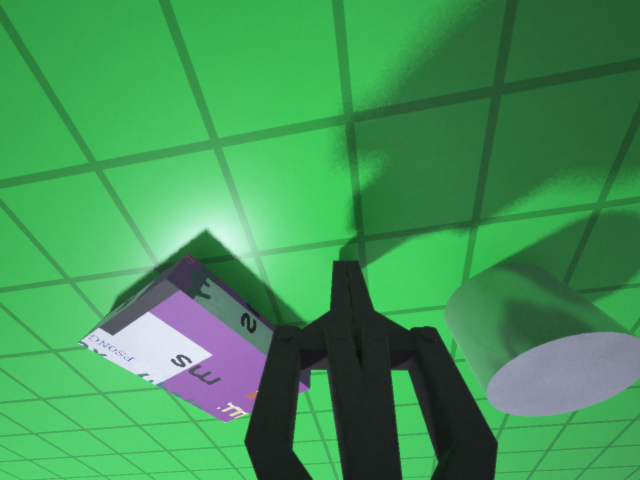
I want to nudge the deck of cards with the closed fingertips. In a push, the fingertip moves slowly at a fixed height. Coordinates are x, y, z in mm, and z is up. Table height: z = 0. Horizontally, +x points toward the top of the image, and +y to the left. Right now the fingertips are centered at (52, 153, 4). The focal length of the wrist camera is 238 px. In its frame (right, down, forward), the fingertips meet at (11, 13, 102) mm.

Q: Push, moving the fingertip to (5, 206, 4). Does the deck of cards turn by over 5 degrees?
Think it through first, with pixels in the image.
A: The push goes from (345, 270) to (239, 341).
In the image, it goes mostly left.
The center of mass is at (210, 351). Projected to the push's height, it's at (213, 343).
The push's line passes below the center of mass.
Pushing left, below the center of mass, turns it clockwise.
Answer: Yes.
